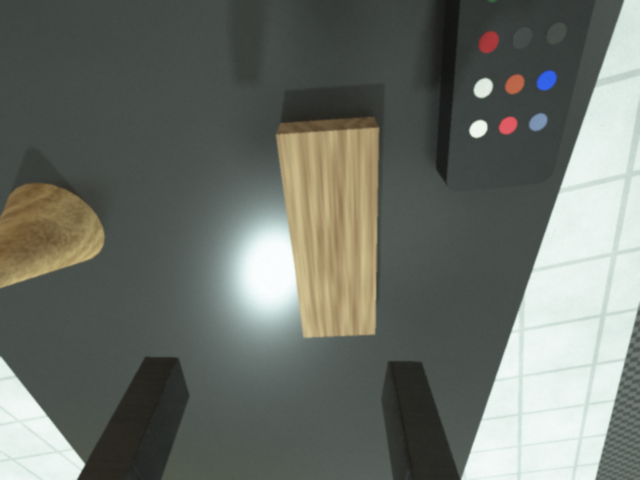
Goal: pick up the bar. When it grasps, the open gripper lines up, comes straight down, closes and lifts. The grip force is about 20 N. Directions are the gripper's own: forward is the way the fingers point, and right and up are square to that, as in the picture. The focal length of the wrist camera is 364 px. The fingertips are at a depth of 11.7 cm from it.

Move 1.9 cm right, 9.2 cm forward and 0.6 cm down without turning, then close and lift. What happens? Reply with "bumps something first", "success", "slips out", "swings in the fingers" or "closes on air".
success

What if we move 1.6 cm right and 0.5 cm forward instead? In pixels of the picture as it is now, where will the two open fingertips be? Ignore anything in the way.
[237, 366] and [430, 369]

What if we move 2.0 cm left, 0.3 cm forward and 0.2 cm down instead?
[128, 373] and [322, 377]
